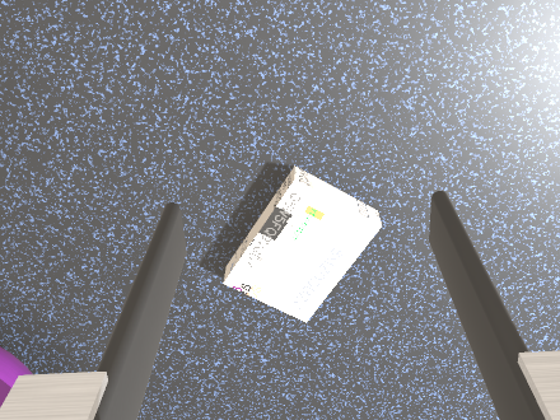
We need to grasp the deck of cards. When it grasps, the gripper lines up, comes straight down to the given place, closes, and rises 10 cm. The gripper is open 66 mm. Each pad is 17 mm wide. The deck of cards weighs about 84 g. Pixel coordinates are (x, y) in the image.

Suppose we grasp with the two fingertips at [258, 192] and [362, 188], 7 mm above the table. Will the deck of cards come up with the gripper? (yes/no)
no
